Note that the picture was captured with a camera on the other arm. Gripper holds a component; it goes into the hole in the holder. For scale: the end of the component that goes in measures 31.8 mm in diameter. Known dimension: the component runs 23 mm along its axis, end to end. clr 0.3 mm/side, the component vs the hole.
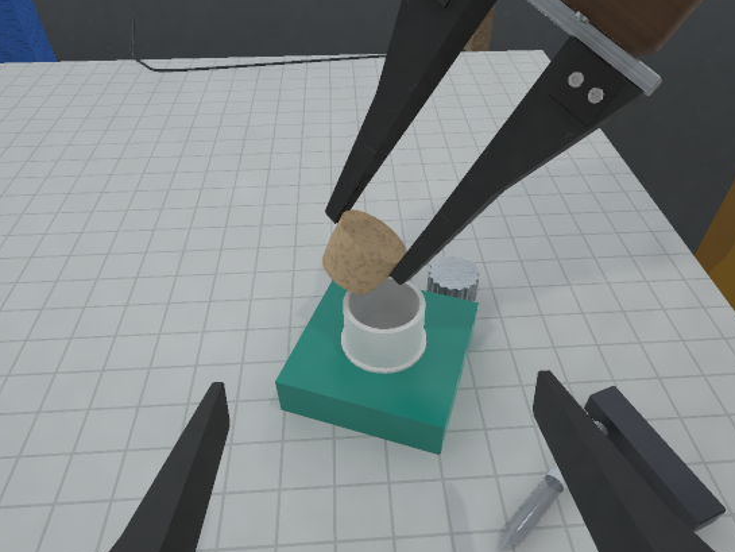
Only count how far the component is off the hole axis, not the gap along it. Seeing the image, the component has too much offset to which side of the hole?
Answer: The left
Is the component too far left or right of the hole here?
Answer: left
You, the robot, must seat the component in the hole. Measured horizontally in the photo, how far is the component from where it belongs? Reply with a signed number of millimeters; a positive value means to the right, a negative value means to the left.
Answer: -15.9 mm
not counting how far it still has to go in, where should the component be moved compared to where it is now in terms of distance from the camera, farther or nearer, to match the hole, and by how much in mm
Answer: nearer, 12.3 mm
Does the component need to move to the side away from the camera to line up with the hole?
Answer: No
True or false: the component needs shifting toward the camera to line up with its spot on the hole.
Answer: True
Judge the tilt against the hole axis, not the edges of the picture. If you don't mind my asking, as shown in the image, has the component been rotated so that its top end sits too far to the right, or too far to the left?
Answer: Its top end sits 32.3° too far to the right.
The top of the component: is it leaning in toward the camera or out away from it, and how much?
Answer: Out away from the camera, 6.6 degrees
